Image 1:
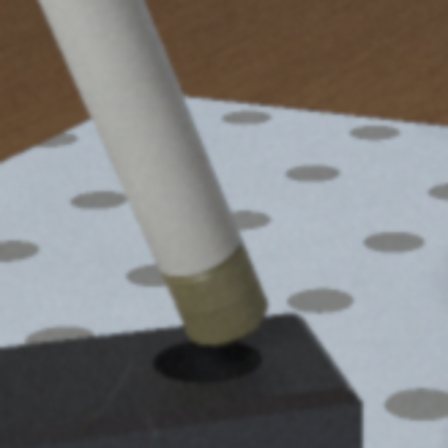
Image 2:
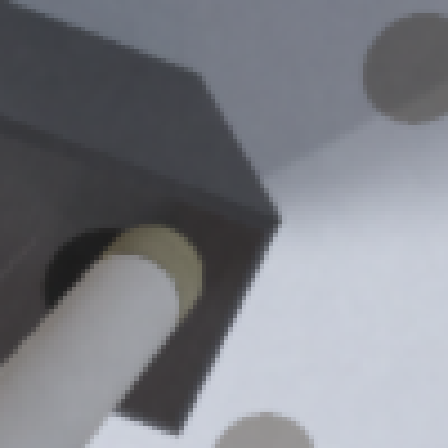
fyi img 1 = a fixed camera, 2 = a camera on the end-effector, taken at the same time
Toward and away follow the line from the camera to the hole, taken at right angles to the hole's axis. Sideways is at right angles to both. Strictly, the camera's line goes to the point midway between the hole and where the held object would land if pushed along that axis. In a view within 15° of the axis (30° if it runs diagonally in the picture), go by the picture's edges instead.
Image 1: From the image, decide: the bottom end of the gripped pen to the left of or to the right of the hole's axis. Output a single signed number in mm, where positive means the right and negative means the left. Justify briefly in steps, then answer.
Leading end at (230, 323), hole at (207, 360)
Gap along the axis ≈ 2.3 mm
Pushed straight in, it lands at (231, 343)
Its miss has a component of 24.3 px to the right
Scale that way ≈ 9.32 px/mm
Offset = 24.3 / 9.32 = 2.6 mm
Final answer: 2.6
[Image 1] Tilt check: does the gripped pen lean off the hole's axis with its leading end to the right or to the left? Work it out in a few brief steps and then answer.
Leading end at (230, 323)
30 mm back along its center line: (131, 91)
If it were straight, that would be at (221, 54)
The difference has a component of 90.9 px to the left
At about 9.83 px/mm, that's 90.9 / 9.83 = 9.2 mm
Its back end leans asin(9.2 / 30) = 18° that way, so its leading end points to the right
Final answer: right
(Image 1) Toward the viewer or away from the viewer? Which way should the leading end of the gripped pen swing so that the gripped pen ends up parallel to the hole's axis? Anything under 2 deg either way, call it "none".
toward
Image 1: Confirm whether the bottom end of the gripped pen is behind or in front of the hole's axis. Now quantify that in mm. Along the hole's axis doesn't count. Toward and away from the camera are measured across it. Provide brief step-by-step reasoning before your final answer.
Image 1: leading end at (230, 323), hole at (207, 360)
Image 2: leading end at (156, 270), hole at (103, 286)
Let g be the gap along the axis, d the offset away from image 1's camera, and s the offset to the right in image 1
s ≈ 2.6 mm
In image 1 it looks 3.9 mm out along the axis: 0.92 g + 0.4 d = 3.9
In image 2 it looks 5.2 mm across the axis (right is positive): 0.78 d + 0.62 s = 5.2
Solving: g = 2.2 mm, d = 4.6 mm
Final answer: 4.6 mm behind
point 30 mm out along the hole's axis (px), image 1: (197, 88)
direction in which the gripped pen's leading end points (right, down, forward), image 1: [0.30, 0.82, 0.49]
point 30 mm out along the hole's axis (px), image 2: (140, 404)
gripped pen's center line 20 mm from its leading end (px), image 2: (99, 339)
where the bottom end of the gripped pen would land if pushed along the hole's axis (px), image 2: (153, 262)
